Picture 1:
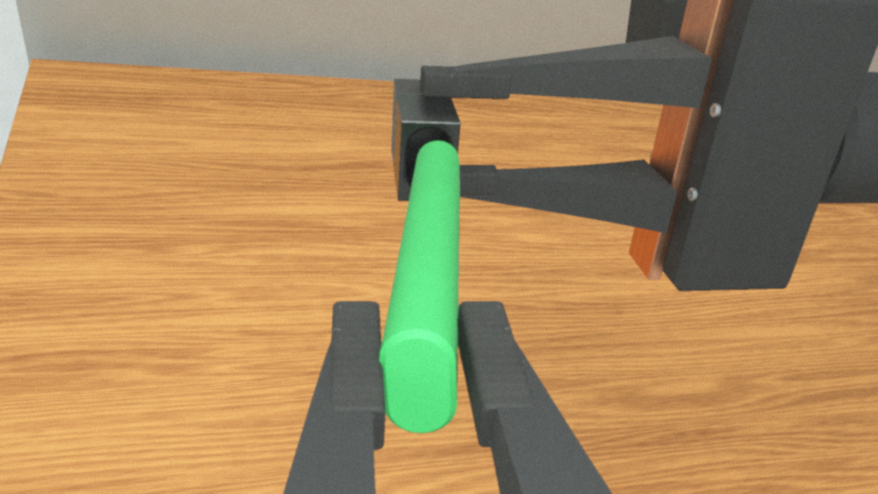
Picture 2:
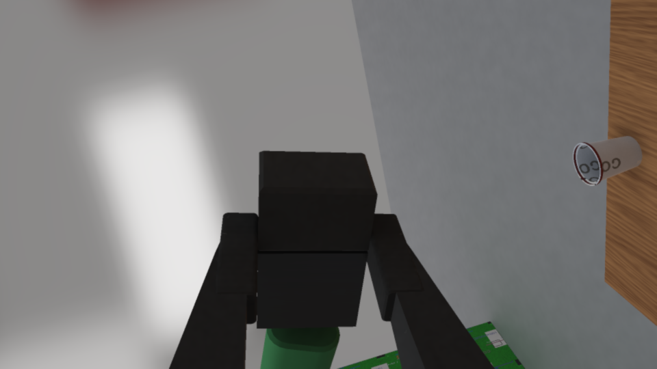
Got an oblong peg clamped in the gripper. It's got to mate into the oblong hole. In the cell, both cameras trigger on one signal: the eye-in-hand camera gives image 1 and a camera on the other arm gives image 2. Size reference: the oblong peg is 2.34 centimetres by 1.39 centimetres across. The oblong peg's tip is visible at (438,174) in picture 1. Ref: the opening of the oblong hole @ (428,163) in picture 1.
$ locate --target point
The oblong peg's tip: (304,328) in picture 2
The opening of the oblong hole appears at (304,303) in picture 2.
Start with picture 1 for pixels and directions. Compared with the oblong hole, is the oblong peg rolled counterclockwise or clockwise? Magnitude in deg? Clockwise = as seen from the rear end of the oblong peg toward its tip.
counterclockwise, 6°
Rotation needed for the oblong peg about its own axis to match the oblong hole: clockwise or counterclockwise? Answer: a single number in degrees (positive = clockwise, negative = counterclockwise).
6
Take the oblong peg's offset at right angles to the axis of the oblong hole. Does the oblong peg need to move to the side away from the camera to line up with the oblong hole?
No
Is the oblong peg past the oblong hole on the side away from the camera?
Yes
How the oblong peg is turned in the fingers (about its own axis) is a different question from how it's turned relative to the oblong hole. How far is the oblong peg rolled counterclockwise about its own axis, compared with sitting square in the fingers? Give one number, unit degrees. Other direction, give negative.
6
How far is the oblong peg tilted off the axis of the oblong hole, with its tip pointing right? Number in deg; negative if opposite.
7
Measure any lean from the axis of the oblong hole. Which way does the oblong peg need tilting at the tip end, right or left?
Left
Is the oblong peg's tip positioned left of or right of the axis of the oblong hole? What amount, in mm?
right, 2.4 mm
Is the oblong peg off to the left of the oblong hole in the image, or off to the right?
It's off to the right.
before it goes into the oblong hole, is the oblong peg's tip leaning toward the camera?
no
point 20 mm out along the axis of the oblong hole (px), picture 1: (434,188)
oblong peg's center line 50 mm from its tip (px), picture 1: (432,237)
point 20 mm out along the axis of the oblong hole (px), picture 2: (301,346)
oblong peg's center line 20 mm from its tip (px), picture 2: (296,362)
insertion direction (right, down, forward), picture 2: [0.08, -0.83, -0.55]
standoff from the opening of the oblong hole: 8.4 mm
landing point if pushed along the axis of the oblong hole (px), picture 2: (305,310)
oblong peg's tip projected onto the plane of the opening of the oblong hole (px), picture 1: (436,163)
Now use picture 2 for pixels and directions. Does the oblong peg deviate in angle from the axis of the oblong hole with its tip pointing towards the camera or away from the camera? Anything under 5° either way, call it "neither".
towards
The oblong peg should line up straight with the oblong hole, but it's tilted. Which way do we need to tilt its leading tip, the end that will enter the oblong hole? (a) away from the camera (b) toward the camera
a
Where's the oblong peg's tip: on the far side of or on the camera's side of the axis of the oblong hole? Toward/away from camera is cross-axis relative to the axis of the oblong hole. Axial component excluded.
camera's side
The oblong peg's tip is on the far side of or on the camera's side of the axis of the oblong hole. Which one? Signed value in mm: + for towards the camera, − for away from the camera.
2.5
